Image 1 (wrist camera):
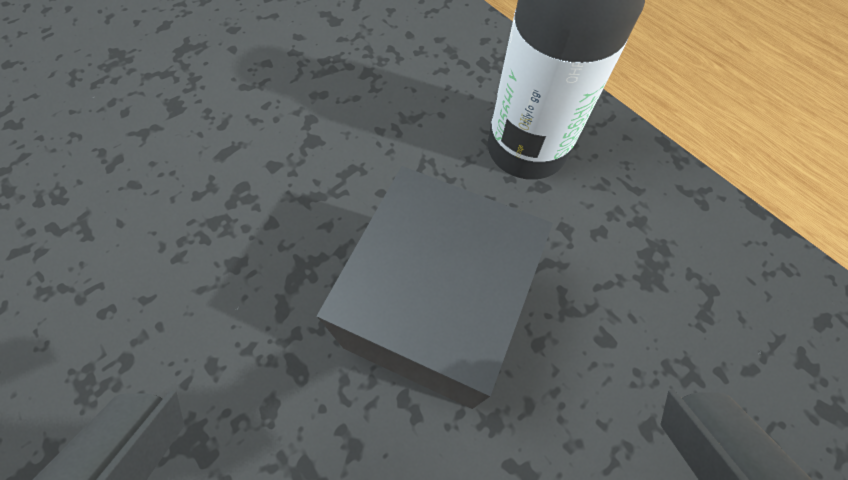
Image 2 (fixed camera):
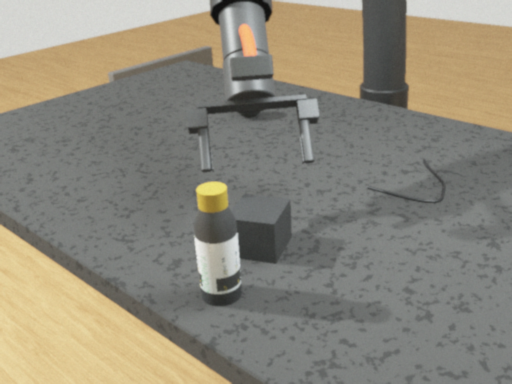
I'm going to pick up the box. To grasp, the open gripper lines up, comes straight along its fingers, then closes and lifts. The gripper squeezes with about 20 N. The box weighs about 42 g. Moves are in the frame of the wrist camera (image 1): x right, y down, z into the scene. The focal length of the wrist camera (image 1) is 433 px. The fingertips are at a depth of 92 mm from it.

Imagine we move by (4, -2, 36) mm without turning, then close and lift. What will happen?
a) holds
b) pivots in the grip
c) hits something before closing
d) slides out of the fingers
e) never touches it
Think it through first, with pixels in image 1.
Open fingertips: (262, 352) and (608, 352)
Their height above the table: 48 mm
Way in: clear.
The fingers overlap it by 6 mm from their tips.
They meet a corner or a slope.
That's too steep for friction to hold.
Answer: d

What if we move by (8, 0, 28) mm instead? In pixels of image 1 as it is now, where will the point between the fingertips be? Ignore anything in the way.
(453, 367)
